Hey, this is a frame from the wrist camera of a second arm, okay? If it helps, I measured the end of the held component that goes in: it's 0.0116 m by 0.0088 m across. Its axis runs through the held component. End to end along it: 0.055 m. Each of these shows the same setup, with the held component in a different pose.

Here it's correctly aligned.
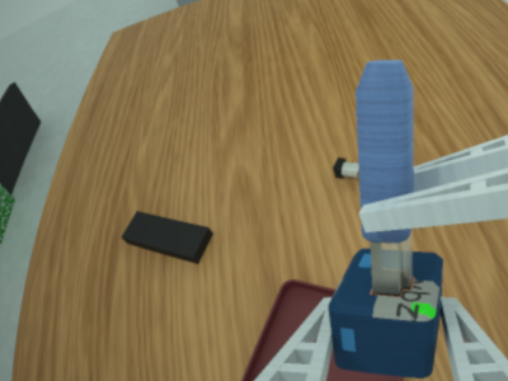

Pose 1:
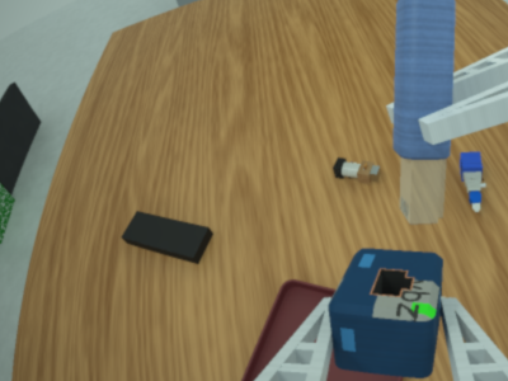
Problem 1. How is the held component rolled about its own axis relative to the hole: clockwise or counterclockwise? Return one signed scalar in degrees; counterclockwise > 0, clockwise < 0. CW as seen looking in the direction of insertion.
20.4
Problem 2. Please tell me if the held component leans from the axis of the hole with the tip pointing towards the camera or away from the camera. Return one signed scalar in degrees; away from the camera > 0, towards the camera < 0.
-4.8
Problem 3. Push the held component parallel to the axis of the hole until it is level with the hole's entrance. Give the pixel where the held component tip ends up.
[417, 284]
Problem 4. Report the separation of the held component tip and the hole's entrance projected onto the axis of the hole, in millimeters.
19.4 mm

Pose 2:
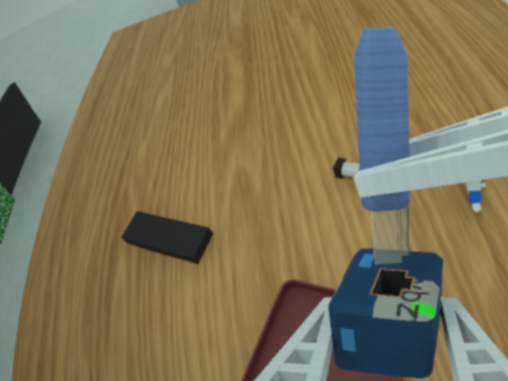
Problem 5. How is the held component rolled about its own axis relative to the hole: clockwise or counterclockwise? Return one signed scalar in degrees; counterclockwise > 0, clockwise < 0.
14.6
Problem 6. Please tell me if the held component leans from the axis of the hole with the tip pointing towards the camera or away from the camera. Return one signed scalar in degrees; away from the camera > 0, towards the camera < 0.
2.0
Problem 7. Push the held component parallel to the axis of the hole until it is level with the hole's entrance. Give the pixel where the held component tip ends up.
[387, 277]
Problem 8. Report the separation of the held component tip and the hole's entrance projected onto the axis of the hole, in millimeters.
7.6 mm

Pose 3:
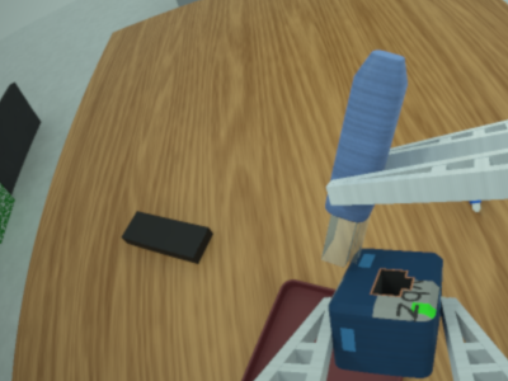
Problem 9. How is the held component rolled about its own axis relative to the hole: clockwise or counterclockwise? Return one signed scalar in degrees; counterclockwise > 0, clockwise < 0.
0.0
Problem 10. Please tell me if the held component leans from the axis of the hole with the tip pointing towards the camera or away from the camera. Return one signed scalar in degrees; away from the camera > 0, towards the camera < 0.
6.9
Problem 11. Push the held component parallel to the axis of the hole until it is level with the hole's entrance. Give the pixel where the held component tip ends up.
[339, 264]
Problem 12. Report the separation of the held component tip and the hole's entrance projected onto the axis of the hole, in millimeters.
3.7 mm

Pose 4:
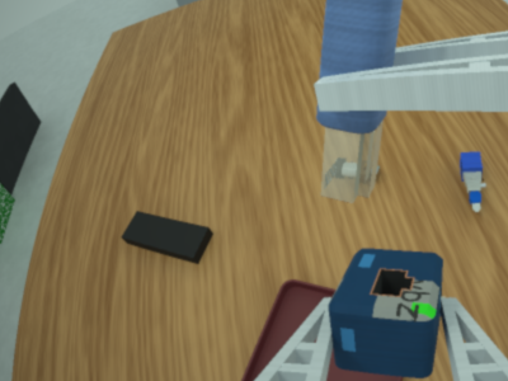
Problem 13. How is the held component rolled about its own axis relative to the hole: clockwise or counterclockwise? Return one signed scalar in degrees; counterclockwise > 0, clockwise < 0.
-1.8
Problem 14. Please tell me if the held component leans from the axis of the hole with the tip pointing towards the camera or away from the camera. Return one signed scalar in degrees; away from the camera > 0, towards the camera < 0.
10.3
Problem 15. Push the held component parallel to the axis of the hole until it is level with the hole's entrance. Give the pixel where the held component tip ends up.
[354, 309]
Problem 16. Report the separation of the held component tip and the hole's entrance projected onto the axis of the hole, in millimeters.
31.0 mm

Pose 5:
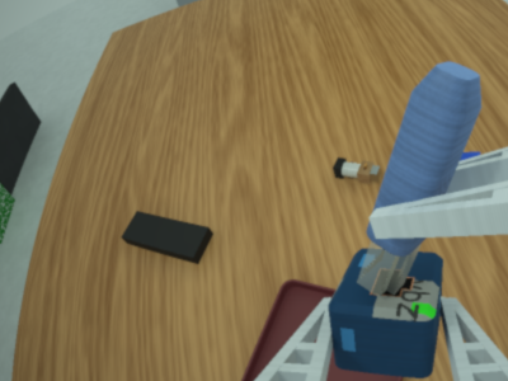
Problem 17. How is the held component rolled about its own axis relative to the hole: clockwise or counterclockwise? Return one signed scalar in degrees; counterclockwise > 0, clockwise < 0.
-19.9
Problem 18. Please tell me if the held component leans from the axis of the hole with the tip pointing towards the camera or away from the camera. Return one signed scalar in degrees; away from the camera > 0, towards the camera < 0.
14.2
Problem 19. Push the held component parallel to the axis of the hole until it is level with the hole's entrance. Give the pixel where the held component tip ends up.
[380, 289]
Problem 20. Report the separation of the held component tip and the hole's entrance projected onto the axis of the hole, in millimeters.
3.2 mm

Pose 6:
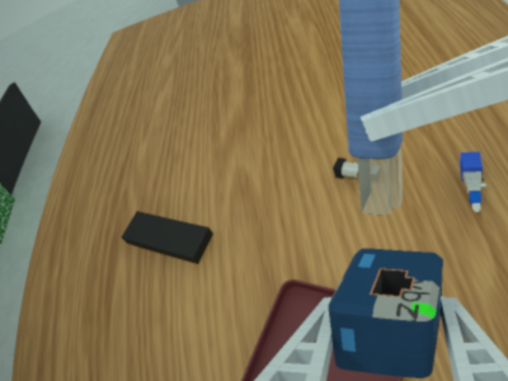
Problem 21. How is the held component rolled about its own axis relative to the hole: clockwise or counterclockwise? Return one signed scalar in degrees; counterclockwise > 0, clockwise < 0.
0.4
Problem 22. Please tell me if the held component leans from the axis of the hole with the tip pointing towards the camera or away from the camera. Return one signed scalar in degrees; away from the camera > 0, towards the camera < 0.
6.7
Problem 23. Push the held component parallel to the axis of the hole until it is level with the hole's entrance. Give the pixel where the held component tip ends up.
[381, 272]
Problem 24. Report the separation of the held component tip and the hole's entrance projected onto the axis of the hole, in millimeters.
20.2 mm

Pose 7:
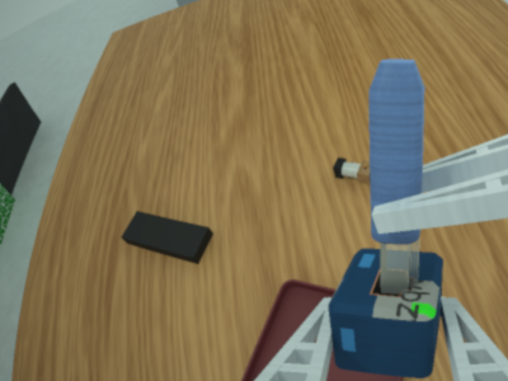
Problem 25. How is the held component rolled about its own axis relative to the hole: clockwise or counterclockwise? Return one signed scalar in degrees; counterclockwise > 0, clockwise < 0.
3.6
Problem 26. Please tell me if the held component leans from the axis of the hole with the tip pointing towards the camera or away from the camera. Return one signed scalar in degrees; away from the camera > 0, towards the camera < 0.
1.8
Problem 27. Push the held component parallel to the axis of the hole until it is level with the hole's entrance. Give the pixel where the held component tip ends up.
[396, 282]
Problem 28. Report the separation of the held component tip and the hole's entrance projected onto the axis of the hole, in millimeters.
0.4 mm
